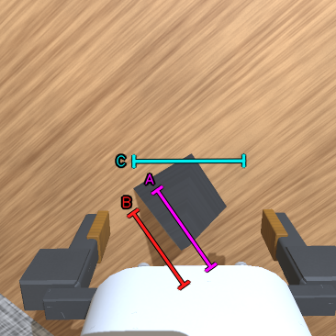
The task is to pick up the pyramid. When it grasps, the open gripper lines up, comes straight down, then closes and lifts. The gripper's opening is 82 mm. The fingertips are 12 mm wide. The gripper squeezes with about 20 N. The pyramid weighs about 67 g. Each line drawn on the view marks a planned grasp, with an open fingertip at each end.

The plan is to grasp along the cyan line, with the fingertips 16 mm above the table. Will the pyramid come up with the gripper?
No
